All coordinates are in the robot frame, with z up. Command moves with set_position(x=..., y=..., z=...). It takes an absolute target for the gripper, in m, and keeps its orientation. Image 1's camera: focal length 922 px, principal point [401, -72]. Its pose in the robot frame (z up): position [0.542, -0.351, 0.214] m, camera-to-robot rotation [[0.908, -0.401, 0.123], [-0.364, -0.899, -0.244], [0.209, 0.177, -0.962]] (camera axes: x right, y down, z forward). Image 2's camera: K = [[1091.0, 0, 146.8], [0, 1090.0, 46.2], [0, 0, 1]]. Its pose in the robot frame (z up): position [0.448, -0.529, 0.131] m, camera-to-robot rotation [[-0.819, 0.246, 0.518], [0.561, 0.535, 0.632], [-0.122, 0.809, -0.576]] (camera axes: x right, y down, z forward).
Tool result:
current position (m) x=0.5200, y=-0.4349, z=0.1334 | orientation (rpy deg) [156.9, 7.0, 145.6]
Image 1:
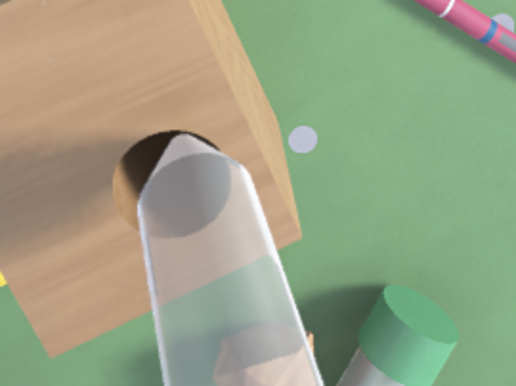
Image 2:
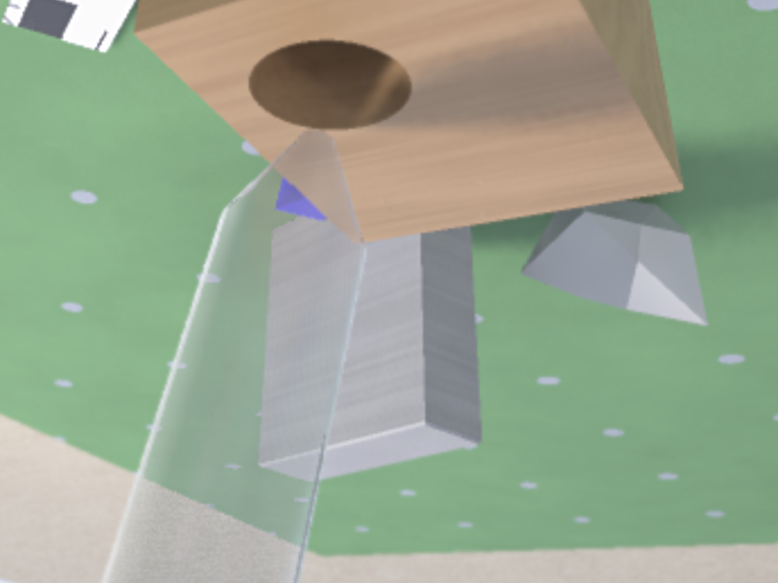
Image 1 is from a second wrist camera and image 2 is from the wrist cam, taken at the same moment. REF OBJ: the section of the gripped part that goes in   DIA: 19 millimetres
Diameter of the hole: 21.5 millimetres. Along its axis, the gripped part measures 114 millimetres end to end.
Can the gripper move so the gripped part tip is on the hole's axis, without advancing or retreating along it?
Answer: set_position(x=0.5147, y=-0.4422, z=0.1334)
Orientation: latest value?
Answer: [156.9, 7.0, 145.6]
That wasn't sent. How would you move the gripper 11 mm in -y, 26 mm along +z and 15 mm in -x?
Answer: set_position(x=0.5050, y=-0.4459, z=0.1594)
